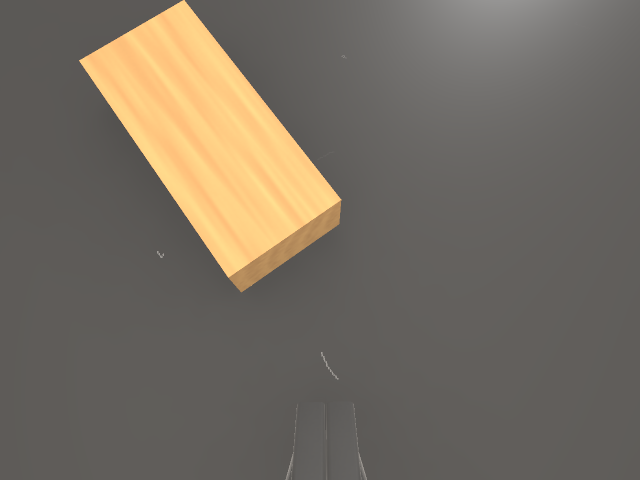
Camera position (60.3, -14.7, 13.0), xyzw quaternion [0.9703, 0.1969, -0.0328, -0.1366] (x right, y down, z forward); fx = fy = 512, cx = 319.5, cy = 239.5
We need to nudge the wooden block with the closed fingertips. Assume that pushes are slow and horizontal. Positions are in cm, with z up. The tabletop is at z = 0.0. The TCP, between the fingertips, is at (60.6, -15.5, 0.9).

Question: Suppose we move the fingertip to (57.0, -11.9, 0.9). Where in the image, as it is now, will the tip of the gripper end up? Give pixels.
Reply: (246, 226)

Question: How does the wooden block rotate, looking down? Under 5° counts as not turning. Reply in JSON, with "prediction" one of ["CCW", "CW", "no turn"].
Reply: {"prediction": "no turn"}
